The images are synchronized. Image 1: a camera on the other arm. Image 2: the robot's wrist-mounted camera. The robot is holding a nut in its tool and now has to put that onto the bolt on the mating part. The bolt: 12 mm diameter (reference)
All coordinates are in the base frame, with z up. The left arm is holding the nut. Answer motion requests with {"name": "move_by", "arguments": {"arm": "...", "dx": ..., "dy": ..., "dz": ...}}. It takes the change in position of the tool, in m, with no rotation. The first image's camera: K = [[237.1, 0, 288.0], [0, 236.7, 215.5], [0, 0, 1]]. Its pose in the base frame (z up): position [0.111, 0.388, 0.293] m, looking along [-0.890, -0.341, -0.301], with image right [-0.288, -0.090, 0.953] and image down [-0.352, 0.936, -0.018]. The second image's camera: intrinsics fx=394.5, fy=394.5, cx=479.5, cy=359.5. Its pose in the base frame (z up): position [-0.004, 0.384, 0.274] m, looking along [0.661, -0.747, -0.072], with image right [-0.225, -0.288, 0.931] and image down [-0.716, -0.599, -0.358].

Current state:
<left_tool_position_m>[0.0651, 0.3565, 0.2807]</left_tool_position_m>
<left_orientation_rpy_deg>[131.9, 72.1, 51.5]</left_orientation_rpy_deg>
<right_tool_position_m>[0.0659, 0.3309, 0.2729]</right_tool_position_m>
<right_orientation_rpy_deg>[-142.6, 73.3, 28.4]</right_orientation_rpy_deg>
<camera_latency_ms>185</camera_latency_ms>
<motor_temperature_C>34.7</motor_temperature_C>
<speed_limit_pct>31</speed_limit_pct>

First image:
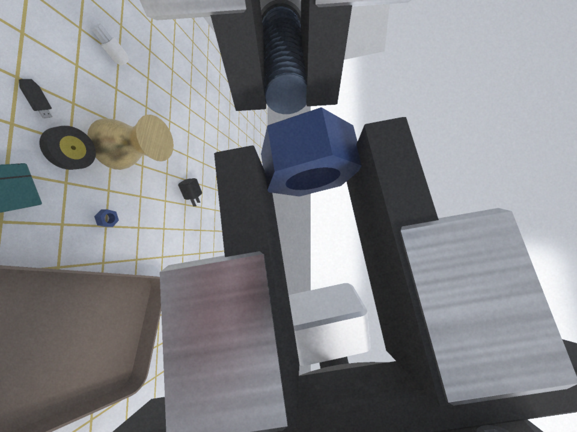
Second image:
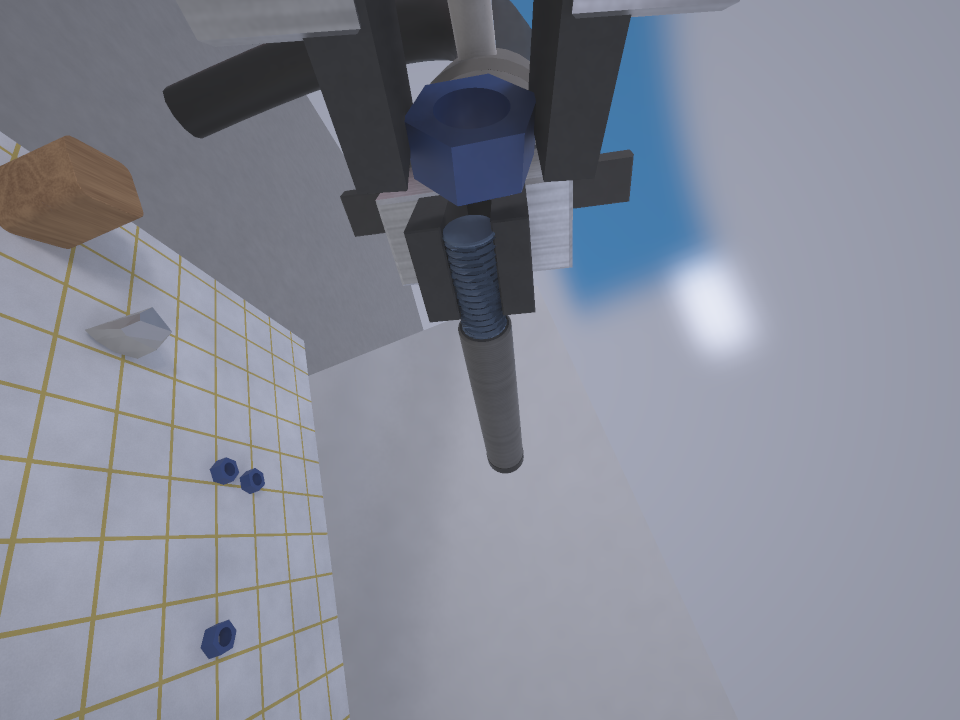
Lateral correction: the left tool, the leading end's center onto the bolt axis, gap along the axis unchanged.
{"name": "move_by", "arguments": {"arm": "left", "dx": 0.0018, "dy": 0.0004, "dz": -0.0025}}
